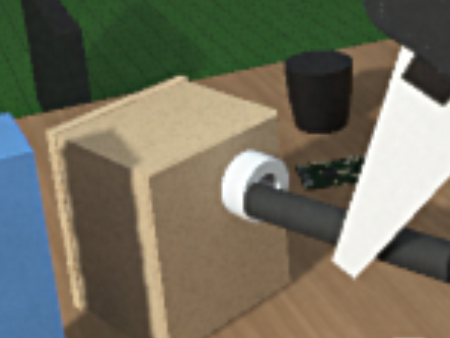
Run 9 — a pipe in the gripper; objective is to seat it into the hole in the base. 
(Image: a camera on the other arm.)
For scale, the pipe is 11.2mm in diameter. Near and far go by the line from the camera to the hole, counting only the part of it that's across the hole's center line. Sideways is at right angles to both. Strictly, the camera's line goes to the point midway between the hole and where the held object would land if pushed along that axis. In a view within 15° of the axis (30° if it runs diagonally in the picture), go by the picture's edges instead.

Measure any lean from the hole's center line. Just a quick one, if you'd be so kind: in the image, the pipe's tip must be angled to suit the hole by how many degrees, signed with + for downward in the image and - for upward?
-4°

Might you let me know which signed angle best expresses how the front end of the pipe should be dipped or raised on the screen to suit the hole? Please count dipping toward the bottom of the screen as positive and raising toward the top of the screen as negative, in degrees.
-4°

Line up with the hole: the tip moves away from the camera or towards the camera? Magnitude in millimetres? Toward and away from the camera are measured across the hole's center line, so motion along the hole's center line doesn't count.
Away, 7.2 mm

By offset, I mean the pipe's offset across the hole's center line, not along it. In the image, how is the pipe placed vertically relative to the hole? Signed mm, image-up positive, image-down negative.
-4.0 mm

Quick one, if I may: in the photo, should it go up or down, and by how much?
Up, 4.0 mm

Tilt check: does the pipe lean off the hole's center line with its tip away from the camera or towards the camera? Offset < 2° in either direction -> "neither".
Towards

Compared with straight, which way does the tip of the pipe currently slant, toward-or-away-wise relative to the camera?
Toward the camera
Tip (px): (254, 199)
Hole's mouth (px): (266, 191)
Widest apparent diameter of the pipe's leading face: 36 px
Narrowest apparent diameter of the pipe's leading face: 21 px
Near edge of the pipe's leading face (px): (244, 195)
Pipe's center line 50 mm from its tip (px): (390, 243)
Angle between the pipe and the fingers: 60°
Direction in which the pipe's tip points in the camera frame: [-0.75, -0.14, 0.64]
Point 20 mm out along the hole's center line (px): (312, 209)
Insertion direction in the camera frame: [-0.68, -0.18, 0.72]
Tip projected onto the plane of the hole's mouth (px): (248, 197)
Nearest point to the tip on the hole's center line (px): (272, 193)
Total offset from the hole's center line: 8.2 mm
